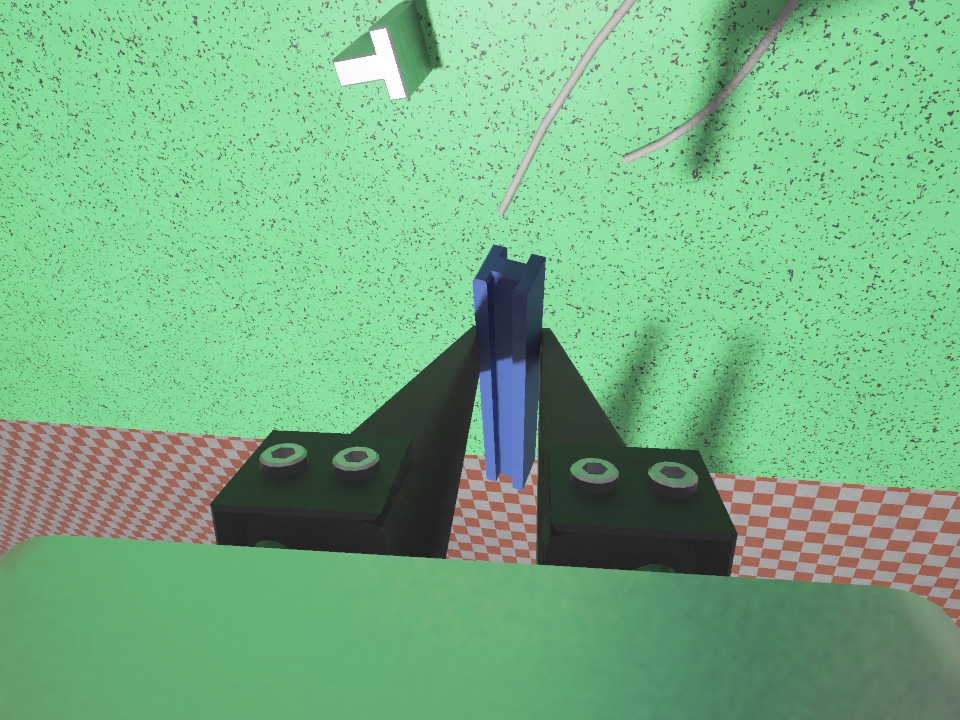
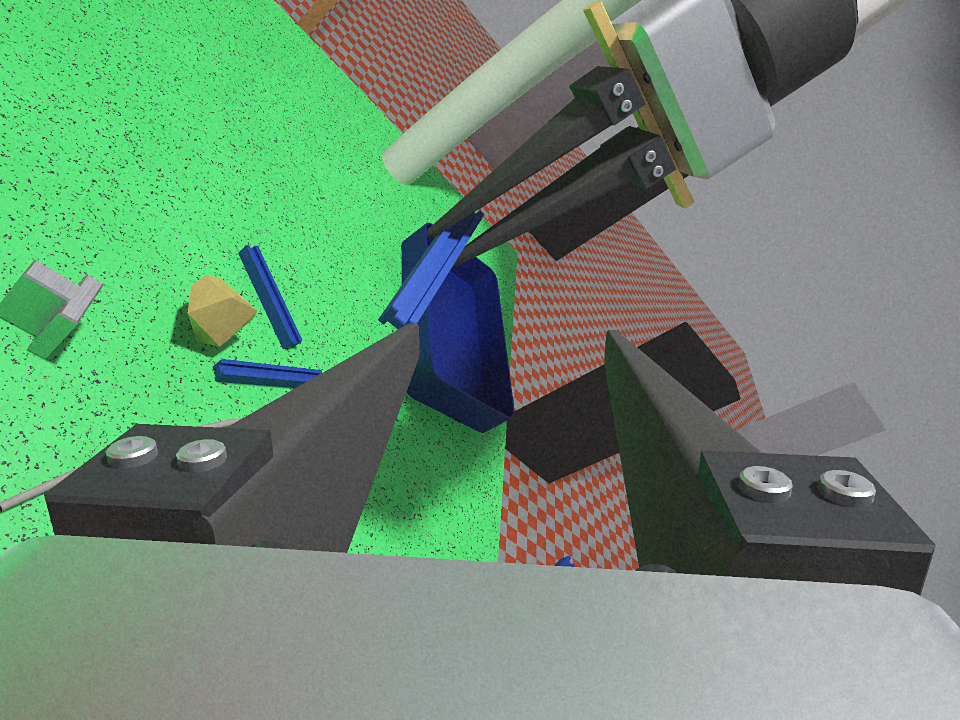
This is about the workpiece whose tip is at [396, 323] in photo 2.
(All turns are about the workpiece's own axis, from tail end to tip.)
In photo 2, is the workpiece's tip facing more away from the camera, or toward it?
Toward

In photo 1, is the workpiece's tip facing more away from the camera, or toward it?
Away

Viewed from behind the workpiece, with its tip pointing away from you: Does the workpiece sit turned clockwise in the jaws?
Yes

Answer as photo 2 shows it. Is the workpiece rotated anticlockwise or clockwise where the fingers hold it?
Anticlockwise
